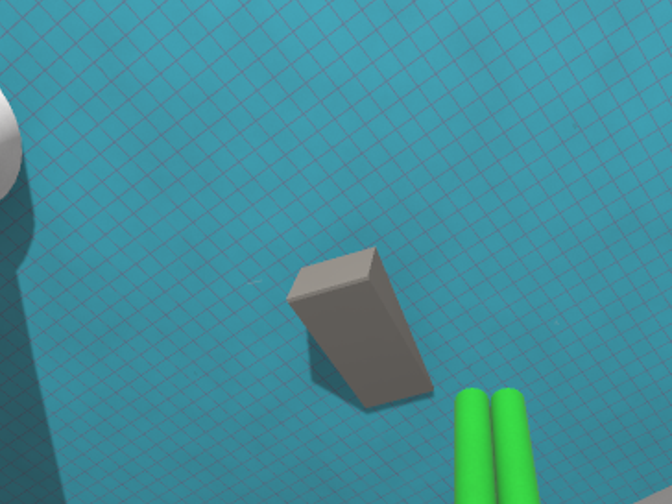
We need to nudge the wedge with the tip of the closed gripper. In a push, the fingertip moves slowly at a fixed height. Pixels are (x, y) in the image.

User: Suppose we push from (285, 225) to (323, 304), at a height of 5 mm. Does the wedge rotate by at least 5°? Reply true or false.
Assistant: true
